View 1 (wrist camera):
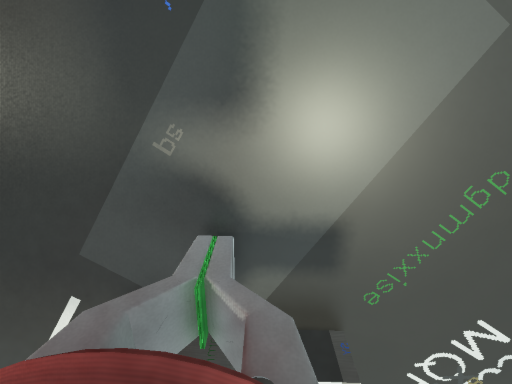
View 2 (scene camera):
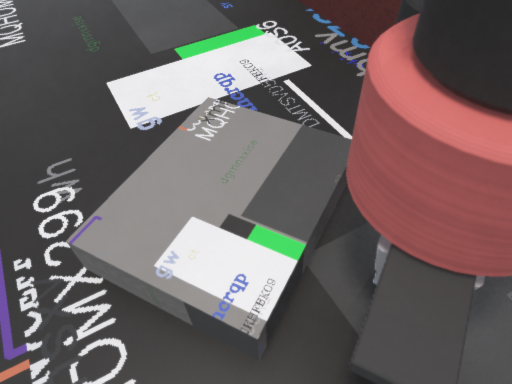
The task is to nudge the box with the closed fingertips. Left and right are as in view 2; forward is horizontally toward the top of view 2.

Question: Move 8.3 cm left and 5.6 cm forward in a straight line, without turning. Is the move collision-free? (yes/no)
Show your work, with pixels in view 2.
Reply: Path of the gripper's tip: (403, 280) to (214, 185)
Height above the table: 0.5 cm to 0.5 cm
After 2.8 cm, a finger hits the box at (316, 223).
Answer: no
